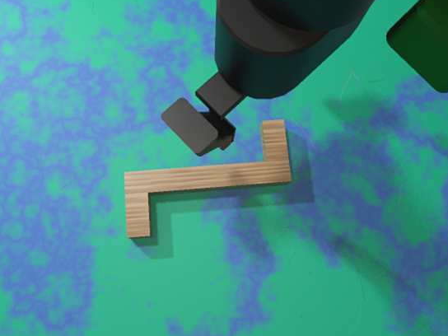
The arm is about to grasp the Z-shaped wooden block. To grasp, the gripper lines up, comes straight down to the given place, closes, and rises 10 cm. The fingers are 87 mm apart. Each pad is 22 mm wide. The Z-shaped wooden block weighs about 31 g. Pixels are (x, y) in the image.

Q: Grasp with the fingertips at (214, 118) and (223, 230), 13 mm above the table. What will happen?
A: It's held firmly, and lifts cleanly.
